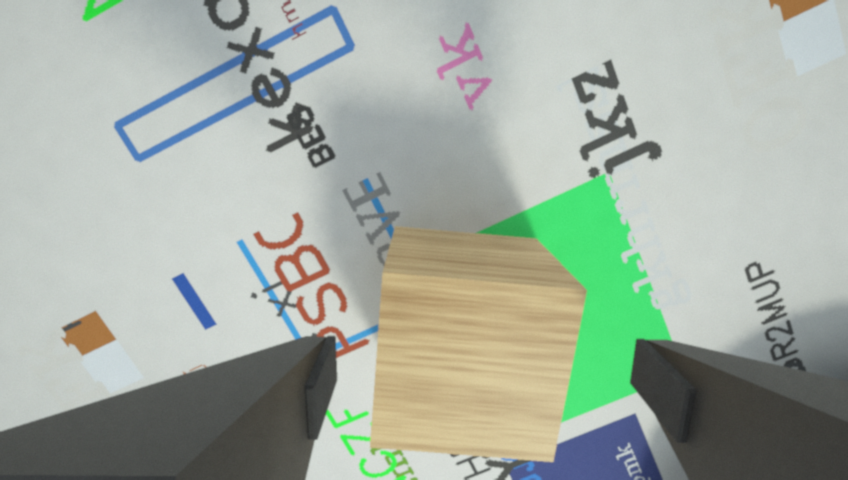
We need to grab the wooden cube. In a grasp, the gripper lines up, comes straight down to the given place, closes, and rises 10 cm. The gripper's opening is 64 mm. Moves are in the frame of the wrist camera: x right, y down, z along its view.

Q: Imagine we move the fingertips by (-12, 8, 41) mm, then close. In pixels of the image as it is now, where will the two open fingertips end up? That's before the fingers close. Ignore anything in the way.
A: (324, 348) and (532, 350)

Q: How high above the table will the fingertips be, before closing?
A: 26 mm

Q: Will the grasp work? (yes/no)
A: no

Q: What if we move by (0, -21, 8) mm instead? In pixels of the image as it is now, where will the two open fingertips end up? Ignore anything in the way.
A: (343, 258) and (616, 261)

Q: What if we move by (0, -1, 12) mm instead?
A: (346, 341) and (609, 343)

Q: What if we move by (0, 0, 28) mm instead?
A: (356, 331) and (585, 333)

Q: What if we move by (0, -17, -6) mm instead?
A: (330, 281) and (646, 284)

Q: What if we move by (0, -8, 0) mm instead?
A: (337, 319) and (631, 322)

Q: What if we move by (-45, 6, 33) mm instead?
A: (205, 348) and (425, 350)
